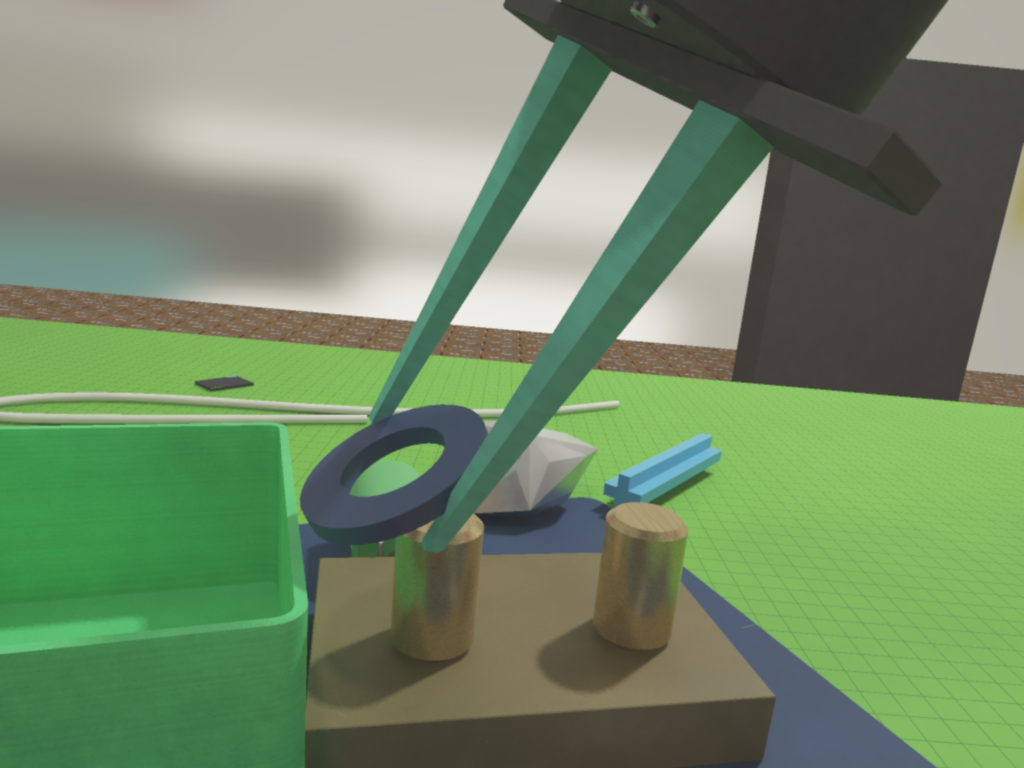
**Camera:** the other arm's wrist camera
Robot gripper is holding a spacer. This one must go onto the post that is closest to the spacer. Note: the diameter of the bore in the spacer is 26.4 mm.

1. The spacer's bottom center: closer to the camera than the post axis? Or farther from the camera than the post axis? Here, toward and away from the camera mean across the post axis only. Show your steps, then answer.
Bottom at (401, 476), post at (440, 518)
Gap along the axis ≈ 18.7 mm
Pushed straight on, it lands at (397, 548)
Its miss has a component of 31.6 px closer to the camera
Scale that way ≈ 1.75 px/mm
Offset = 31.6 / 1.75 = 18.1 mm
Final answer: closer
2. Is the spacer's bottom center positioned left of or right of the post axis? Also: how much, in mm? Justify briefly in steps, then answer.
Bottom at (401, 476), post at (440, 518)
Gap along the axis ≈ 18.7 mm
Pushed straight on, it lands at (397, 548)
Its miss has a component of 41.6 px left
Scale that way ≈ 3.89 px/mm
Offset = 41.6 / 3.89 = 10.7 mm
Final answer: left, 10.7 mm
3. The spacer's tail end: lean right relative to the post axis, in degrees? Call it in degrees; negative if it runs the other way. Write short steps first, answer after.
Bottom at (401, 476)
10 mm back along its center line: (384, 443)
If it were straight, that would be at (403, 437)
The difference has a component of 18.0 px left
At about 4.31 px/mm, that's 18.0 / 4.31 = 4.2 mm
Its tail end leans asin(4.2 / 10) = 25° that way, so its bottom points right
Final answer: -25
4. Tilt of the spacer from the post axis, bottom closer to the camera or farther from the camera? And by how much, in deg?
farther, 12°
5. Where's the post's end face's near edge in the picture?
(440, 534)
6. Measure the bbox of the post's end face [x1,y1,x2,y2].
[404, 503, 477, 534]
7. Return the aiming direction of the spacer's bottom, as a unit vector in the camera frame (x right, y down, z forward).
[0.32, 0.84, 0.45]
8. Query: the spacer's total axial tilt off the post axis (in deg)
27°
